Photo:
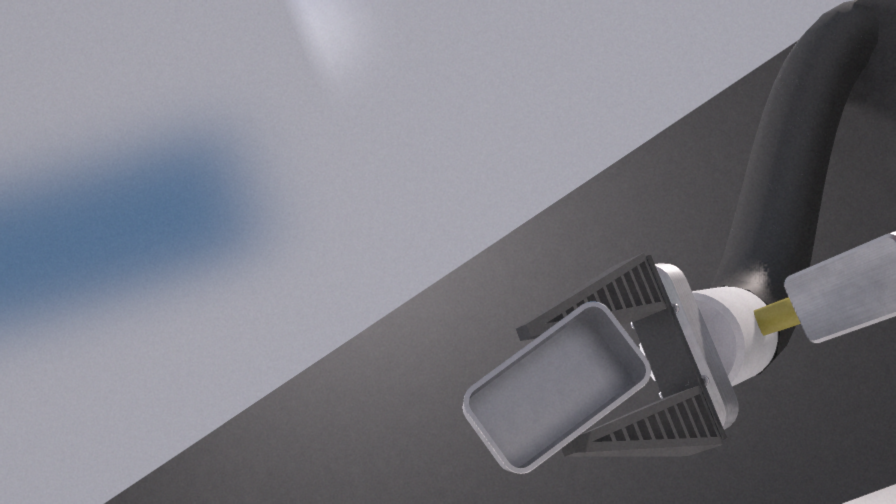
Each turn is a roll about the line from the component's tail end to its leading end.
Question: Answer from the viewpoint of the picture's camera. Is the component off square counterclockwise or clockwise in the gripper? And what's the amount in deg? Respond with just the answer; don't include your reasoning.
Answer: counterclockwise, 16.0°
